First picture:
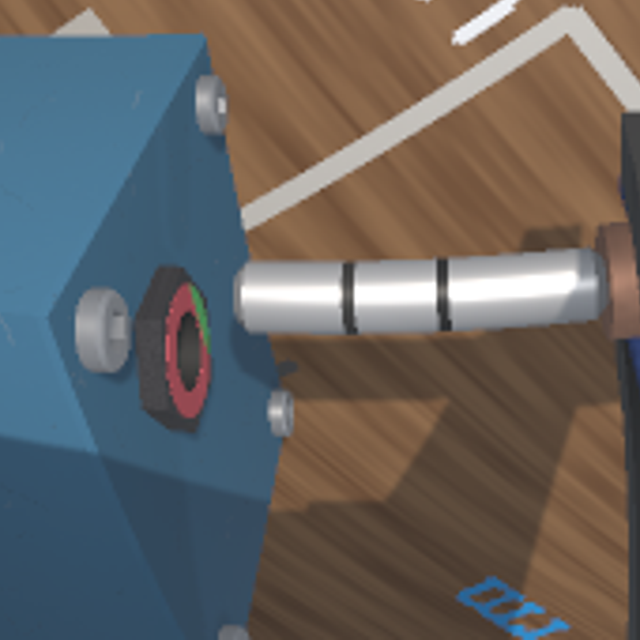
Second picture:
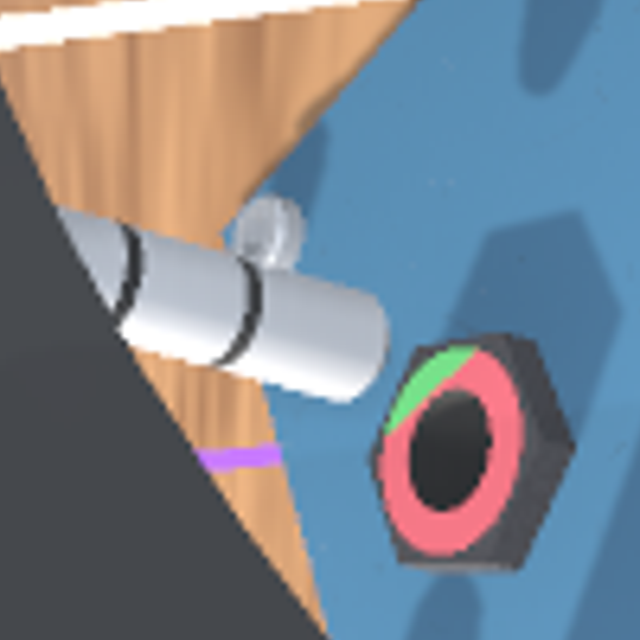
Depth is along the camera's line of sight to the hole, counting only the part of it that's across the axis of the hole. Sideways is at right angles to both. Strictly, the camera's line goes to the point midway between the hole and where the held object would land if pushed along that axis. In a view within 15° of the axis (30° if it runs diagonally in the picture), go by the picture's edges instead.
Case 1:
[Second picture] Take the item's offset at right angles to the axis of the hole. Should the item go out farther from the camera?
No
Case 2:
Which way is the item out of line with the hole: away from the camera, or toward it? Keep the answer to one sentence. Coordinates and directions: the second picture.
It is out of line away from the camera.
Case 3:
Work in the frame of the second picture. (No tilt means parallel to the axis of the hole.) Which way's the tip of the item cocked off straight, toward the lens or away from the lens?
Away
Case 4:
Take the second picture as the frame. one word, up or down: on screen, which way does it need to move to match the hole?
down
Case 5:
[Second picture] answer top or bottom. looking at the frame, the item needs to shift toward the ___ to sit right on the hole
bottom
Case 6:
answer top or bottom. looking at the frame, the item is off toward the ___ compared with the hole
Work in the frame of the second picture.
top
